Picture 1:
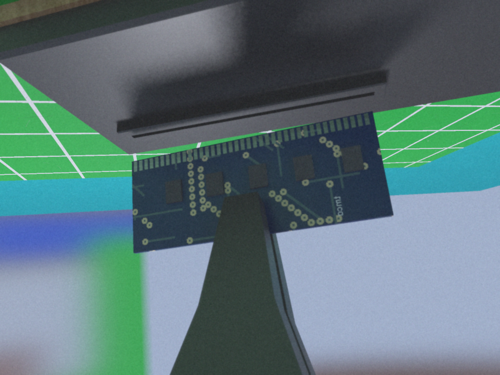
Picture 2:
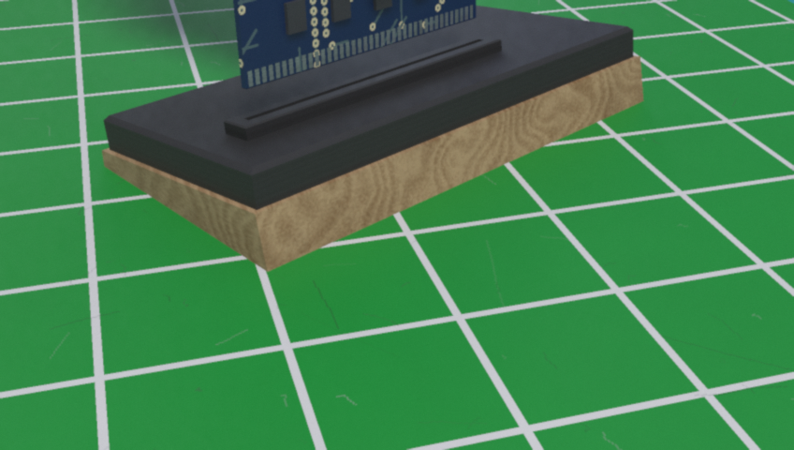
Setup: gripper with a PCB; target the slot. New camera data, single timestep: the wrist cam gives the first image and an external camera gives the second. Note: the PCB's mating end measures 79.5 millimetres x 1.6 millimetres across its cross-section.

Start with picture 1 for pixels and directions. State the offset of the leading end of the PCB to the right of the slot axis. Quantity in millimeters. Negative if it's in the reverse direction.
-1
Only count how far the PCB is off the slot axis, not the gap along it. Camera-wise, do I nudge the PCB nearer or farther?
nearer
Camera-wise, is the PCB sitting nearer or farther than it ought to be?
farther
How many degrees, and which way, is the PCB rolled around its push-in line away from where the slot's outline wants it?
3° counterclockwise.
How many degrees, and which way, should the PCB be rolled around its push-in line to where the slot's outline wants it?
3° clockwise.
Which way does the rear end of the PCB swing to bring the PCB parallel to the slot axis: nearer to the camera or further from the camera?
Nearer
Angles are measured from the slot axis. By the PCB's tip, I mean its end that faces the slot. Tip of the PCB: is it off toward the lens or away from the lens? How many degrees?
Toward the lens, 3°
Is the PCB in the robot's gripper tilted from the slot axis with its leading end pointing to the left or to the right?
Left
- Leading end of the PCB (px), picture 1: (243, 138)
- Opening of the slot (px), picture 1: (245, 116)
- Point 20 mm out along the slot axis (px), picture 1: (249, 175)
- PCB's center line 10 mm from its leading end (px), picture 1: (246, 168)
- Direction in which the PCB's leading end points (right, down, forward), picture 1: [-0.10, -0.96, 0.27]
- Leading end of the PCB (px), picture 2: (370, 49)
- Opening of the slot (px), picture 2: (374, 75)
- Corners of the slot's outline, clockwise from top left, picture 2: (248, 117), (475, 40), (480, 41), (253, 118)
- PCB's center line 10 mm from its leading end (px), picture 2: (368, 10)
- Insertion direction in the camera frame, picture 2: [0.08, 0.91, 0.41]
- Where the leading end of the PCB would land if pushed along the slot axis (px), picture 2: (372, 77)
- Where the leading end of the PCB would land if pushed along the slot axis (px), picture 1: (242, 118)
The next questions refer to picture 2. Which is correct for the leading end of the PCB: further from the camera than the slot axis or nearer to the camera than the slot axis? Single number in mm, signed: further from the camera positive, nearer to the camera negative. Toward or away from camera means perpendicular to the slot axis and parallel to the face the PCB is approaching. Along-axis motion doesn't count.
-2
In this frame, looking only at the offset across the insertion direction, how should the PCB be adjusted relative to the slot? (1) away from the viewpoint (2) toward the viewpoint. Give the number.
1
